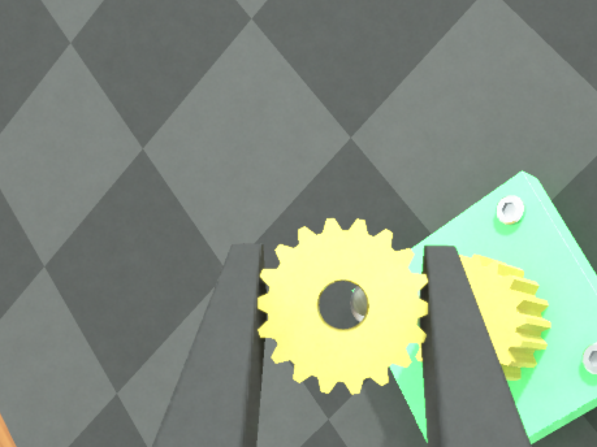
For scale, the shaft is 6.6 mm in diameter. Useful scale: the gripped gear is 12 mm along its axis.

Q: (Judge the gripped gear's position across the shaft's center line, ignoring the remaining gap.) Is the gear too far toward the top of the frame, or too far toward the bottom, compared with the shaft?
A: Too far toward the bottom

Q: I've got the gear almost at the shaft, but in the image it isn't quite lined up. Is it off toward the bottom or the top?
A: bottom

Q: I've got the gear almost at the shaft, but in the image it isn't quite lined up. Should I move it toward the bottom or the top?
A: top

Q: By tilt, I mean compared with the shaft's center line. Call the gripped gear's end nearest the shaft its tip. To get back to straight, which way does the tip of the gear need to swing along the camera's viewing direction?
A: Toward the camera

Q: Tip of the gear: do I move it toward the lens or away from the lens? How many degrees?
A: Toward the lens, 32°

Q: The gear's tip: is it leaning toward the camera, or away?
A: away
